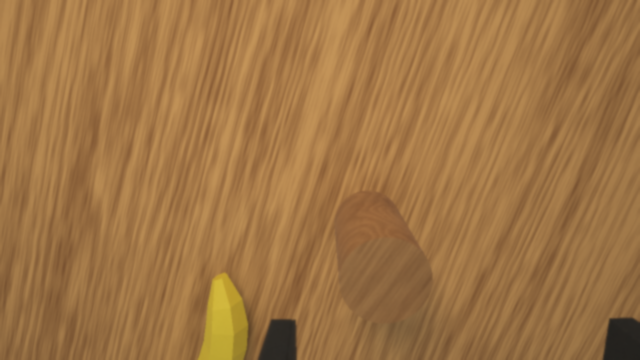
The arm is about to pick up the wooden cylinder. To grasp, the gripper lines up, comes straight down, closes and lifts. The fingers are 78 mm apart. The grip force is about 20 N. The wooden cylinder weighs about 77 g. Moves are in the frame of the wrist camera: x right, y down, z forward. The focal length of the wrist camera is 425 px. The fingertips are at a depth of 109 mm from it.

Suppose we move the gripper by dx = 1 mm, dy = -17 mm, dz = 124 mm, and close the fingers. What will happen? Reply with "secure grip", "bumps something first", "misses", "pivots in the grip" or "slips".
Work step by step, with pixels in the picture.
Open fingertips: [310, 233] and [453, 232]
Their height above the table: 48 mm
Way in: clear.
The fingers overlap it by 38 mm from their tips.
Width at the pads: 43 mm
Once gripped, the pads press on it head-on.
Weight: about 77 g
Center of mass: [374, 246], 11 mm horizontally from the middle of where it's gripped
The pads can hold that.
Answer: secure grip
